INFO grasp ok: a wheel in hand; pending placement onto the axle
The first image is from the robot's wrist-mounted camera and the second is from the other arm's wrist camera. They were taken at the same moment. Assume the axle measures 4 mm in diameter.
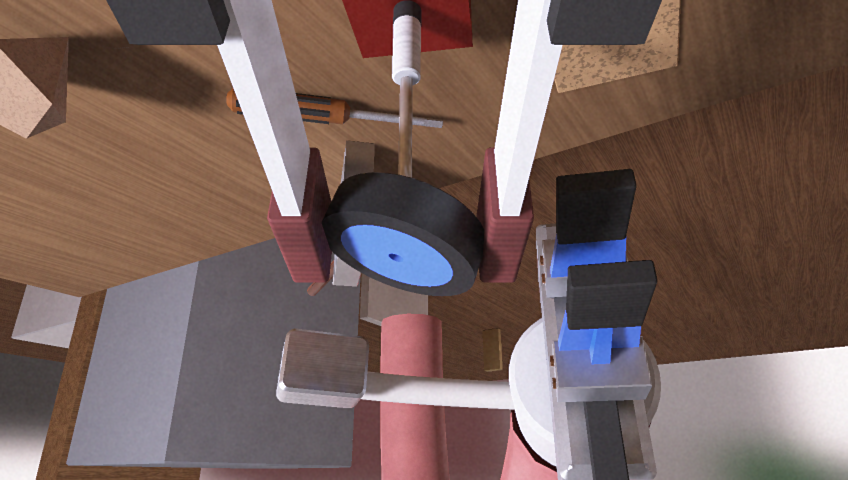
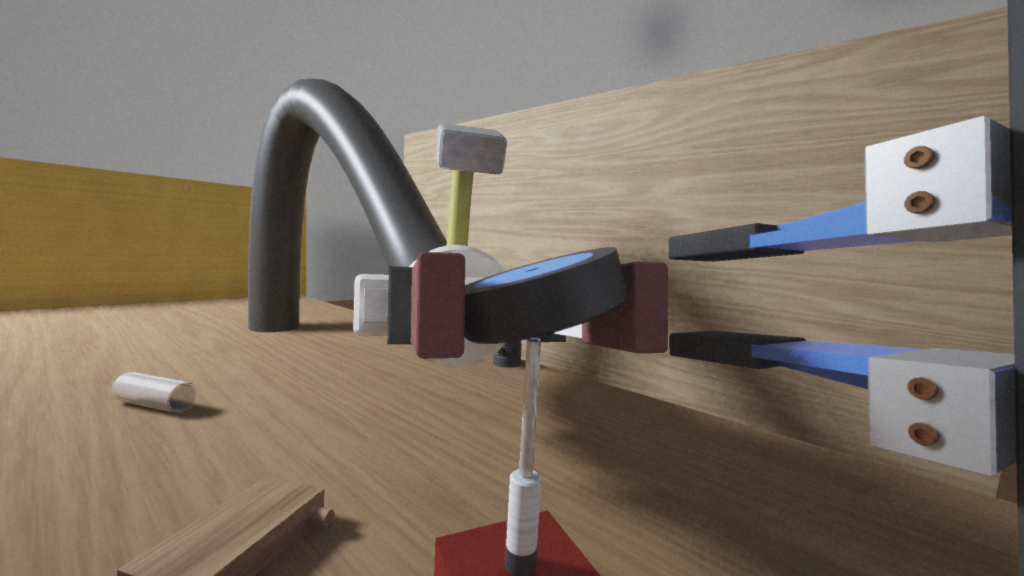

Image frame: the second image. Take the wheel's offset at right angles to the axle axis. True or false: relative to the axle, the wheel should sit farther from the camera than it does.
True
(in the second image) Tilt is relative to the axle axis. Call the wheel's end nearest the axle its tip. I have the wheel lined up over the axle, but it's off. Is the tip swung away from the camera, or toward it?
Away from the camera.
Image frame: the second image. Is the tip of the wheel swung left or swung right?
It's swung right.
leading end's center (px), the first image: [411, 219]
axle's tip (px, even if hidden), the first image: [404, 192]
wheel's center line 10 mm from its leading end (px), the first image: [399, 248]
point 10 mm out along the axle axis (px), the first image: [404, 224]
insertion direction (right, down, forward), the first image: [0.00, -0.92, 0.39]
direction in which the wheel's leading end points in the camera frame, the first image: [0.31, -0.84, 0.44]
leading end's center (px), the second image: [545, 314]
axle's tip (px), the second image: [534, 338]
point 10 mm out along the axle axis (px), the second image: [536, 302]
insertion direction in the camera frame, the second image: [-0.05, 0.99, 0.12]
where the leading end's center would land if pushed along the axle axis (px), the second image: [543, 340]
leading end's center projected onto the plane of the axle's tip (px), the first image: [411, 197]
